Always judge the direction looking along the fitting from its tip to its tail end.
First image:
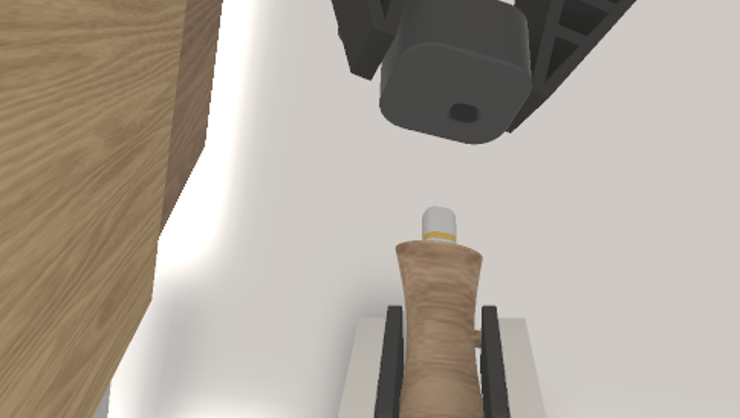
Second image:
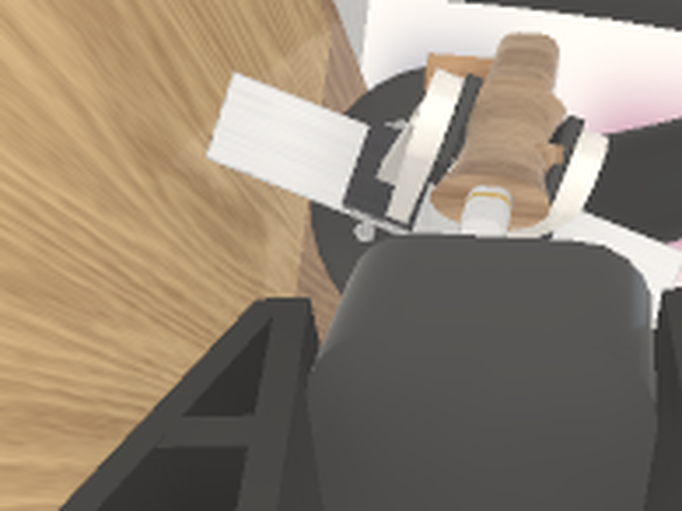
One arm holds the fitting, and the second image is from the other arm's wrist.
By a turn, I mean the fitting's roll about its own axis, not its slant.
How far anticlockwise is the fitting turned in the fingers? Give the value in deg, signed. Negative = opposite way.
18
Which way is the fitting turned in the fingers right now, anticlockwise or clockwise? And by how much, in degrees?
anticlockwise, 18°
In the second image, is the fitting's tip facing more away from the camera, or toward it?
toward
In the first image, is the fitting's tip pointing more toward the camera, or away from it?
away
